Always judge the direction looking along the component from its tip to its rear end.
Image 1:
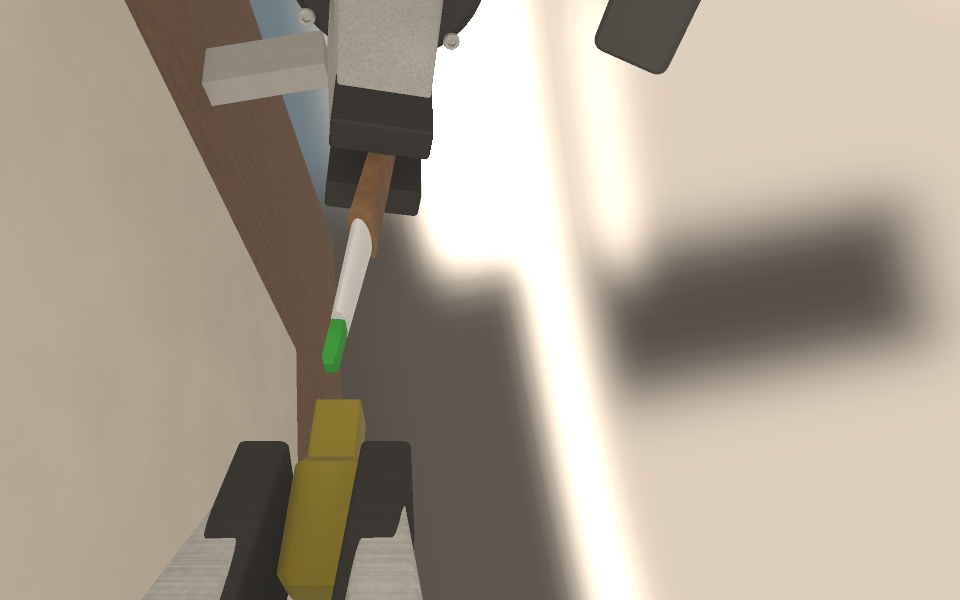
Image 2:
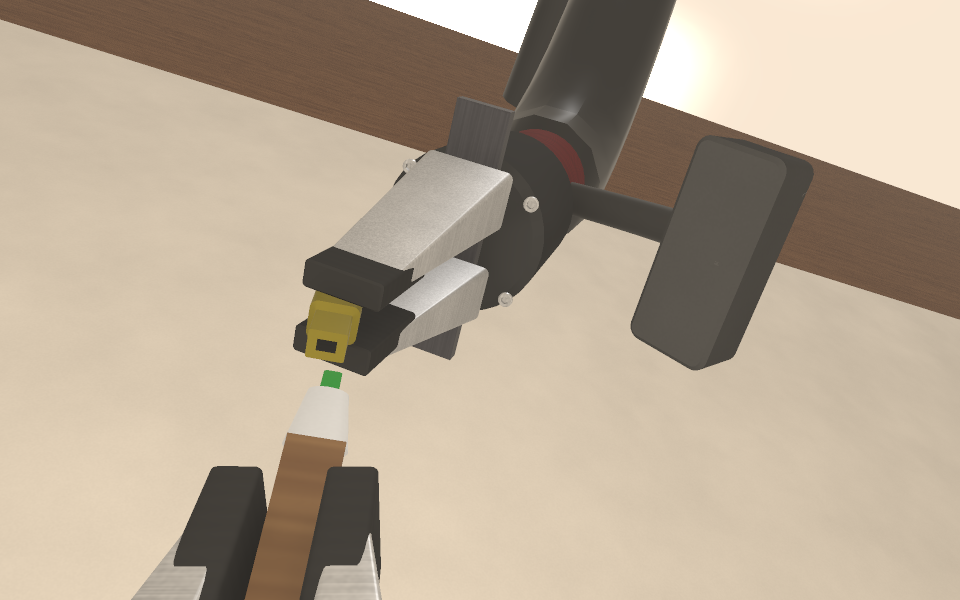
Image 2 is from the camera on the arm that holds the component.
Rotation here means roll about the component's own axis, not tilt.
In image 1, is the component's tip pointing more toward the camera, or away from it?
Toward
